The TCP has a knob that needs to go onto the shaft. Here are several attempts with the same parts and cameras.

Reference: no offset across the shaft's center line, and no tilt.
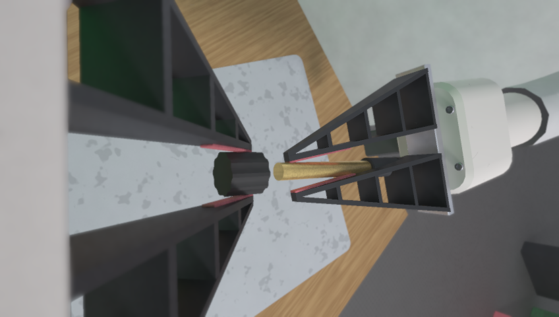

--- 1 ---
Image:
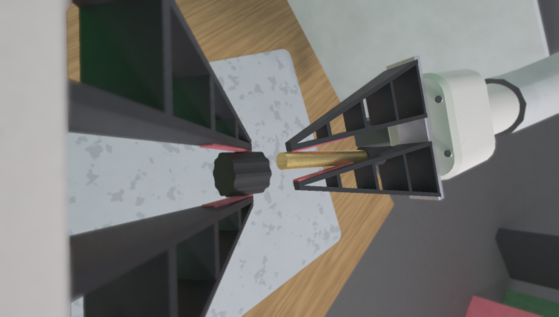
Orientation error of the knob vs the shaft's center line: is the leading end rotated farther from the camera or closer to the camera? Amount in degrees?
0°
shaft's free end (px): [281, 161]
